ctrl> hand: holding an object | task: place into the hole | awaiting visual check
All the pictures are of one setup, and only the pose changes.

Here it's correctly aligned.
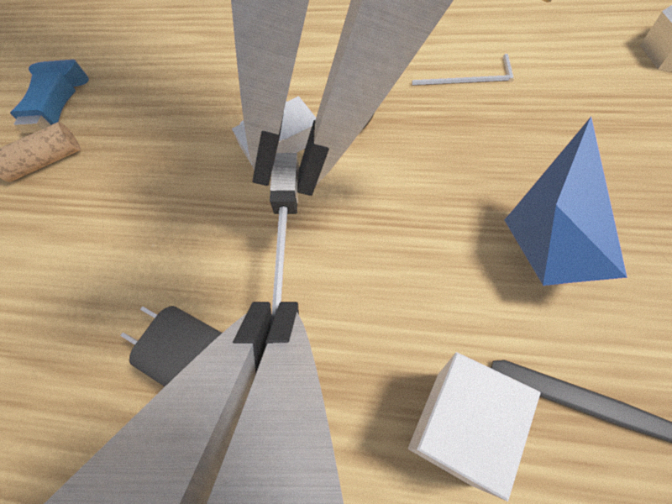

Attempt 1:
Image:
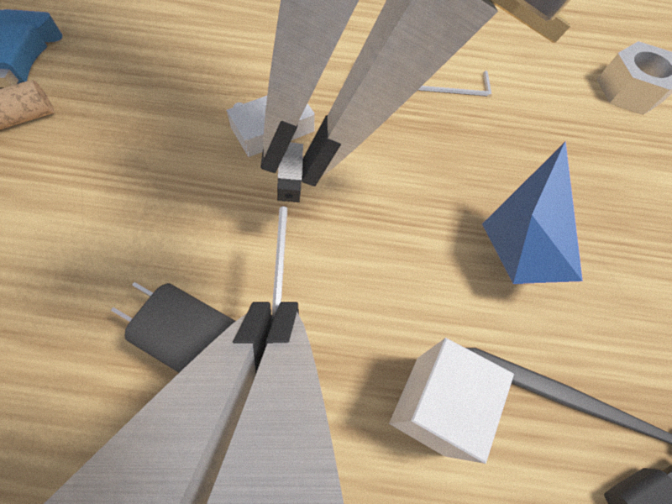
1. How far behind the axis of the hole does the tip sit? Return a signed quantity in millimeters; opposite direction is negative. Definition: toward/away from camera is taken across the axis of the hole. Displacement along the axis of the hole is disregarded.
-3.4

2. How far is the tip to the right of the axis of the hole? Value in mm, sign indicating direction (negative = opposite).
-1.7

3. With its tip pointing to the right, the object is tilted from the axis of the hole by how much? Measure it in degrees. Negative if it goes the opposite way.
0
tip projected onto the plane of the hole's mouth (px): (284, 191)
